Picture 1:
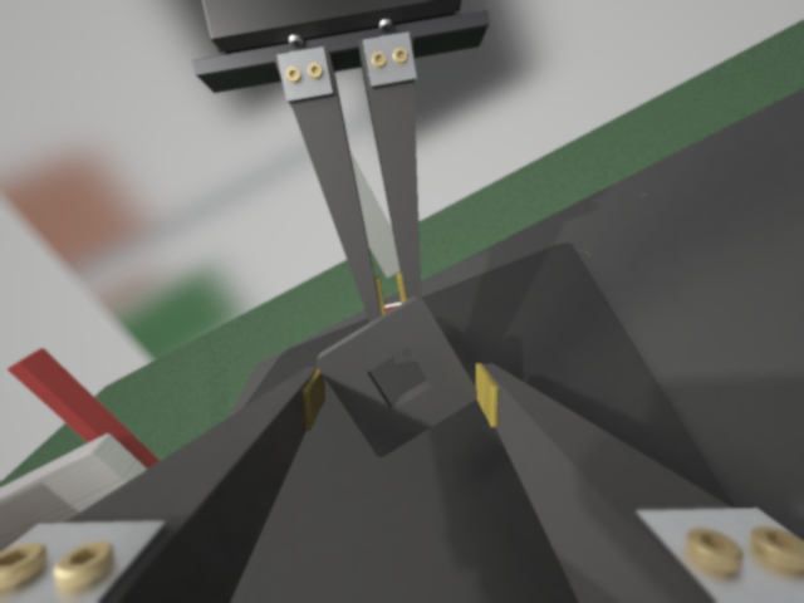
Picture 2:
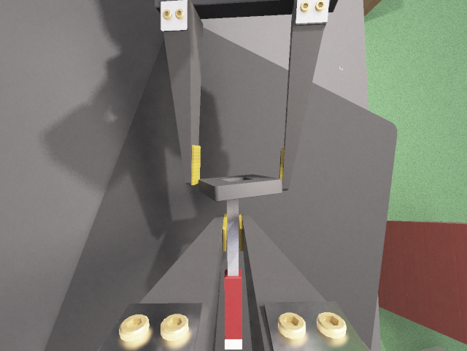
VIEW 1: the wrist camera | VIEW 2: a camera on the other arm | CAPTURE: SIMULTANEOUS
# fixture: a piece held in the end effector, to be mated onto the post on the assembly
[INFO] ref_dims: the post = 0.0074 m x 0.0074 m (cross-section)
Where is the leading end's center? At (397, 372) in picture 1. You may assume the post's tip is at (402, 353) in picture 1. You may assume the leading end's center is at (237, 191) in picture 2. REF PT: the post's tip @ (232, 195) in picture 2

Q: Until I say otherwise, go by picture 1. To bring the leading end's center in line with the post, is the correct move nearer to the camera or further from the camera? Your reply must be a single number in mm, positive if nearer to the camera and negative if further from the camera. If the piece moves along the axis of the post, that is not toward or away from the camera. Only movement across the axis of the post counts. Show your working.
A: Picture 1: leading end at (397, 372), post at (402, 353)
Picture 2: leading end at (237, 191), post at (232, 195)
Let g be the gap along the axis, d the offset away from picture 1's camera, and s the offset to the right in picture 1
s ≈ -3.2 mm
In picture 1 it looks 7.1 mm out along the axis: 0.25 g + 0.97 d + 0.04 s = 7.1
In picture 2 it looks 2.7 mm out along the axis: 0.98 g + 0.18 d + 0.01 s = 2.7
Solving: g = 1.5 mm, d = 7.1 mm
Answer: 7.1
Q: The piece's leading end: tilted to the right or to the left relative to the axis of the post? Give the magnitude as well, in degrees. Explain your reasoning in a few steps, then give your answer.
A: Leading end at (397, 372)
10 mm back along its center line: (399, 380)
If it were straight, that would be at (398, 380)
The difference has a component of 1.4 px to the right
At about 2.75 px/mm, that's 1.4 / 2.75 = 0.5 mm
Its rear end leans asin(0.5 / 10) = 3° that way, so its leading end points to the left
Answer: Left, 3 degrees
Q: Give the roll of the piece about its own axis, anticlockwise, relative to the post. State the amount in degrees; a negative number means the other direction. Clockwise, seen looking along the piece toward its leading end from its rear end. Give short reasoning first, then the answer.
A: Across its leading end, its midline runs from (348, 403) to (446, 342)
Matched to the post, that would run from (340, 384) to (453, 360)
So it's rolled about 20° anticlockwise
Answer: 20
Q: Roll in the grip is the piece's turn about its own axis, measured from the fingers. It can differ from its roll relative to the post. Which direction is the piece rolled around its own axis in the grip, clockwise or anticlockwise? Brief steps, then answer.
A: Across its leading end, its midline runs from (348, 403) to (446, 342)
Square in the fingers, that would run from (339, 375) to (454, 370)
So it's rolled about 30° anticlockwise
Answer: Anticlockwise
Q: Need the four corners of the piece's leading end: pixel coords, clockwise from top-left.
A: (316, 355), (417, 293), (474, 389), (378, 448)
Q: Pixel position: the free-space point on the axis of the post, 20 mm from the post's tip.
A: (405, 367)
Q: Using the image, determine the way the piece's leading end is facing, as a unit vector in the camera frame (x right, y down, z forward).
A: [-0.10, -0.13, 0.99]
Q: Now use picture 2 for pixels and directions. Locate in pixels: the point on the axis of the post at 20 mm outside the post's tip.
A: (232, 165)
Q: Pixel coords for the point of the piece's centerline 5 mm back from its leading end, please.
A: (237, 184)
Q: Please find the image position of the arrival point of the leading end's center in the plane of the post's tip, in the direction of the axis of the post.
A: (237, 194)
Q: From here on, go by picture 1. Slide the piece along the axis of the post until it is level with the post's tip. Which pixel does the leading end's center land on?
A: (397, 371)
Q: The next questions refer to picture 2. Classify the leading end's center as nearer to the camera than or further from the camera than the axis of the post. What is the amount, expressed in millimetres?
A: Further, 7.0 mm
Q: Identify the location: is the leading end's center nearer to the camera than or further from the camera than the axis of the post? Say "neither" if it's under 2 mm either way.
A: Further
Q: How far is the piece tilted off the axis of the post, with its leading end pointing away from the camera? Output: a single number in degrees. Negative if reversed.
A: 0
